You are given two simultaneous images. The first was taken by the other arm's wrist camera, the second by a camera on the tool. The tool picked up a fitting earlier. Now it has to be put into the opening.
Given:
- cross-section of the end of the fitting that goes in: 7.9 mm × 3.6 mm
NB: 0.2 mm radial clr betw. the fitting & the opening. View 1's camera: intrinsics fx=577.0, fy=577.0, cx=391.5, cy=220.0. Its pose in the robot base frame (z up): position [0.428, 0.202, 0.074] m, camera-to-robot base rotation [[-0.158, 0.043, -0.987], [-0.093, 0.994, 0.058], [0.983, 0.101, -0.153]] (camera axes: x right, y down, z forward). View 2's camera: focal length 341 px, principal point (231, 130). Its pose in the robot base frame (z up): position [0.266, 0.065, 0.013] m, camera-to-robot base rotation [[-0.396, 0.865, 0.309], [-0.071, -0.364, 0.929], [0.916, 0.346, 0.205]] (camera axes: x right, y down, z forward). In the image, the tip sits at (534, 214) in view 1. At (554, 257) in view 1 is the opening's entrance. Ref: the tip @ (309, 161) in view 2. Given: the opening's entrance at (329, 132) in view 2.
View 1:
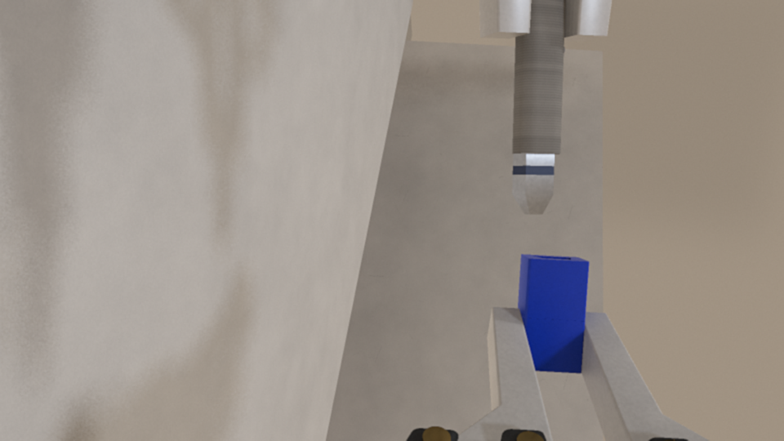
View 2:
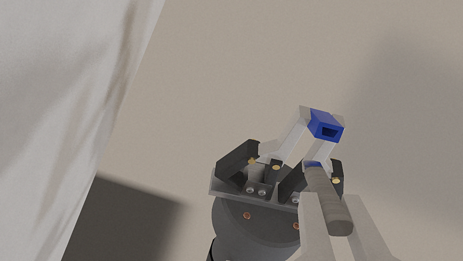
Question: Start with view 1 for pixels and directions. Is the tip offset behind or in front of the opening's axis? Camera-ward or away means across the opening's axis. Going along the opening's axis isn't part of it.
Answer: in front
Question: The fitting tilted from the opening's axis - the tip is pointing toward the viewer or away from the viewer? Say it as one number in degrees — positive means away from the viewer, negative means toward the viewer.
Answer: +2
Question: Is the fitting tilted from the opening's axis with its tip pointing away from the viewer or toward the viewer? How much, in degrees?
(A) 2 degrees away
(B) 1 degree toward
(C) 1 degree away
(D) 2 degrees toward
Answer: A
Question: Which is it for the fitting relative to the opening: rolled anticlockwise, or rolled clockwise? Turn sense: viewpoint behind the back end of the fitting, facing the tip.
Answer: anticlockwise
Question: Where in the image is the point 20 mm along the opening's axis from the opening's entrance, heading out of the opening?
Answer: (560, 165)
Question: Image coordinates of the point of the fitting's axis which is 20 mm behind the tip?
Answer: (537, 110)
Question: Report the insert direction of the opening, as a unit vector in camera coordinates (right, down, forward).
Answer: [-0.05, 1.00, 0.05]
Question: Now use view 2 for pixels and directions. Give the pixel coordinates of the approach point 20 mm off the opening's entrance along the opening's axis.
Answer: (343, 149)
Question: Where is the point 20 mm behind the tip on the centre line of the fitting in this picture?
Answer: (319, 183)
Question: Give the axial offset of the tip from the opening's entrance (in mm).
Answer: 9.6
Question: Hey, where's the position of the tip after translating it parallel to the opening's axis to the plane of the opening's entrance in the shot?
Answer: (304, 153)
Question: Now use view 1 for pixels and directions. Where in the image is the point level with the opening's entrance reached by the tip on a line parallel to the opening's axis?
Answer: (531, 263)
